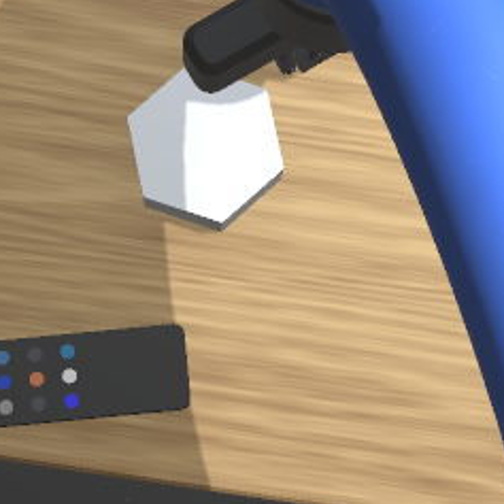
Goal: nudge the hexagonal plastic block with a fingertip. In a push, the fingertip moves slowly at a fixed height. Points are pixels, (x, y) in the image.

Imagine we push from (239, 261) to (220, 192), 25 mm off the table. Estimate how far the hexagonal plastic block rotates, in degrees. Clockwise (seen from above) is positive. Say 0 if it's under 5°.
0
